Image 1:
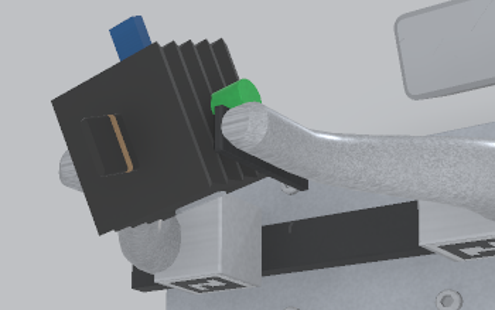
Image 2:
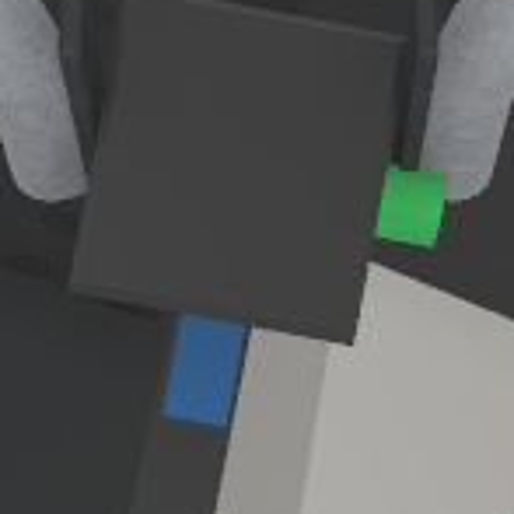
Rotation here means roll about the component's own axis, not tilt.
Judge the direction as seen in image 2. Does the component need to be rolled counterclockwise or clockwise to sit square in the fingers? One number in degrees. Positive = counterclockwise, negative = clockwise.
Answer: +11
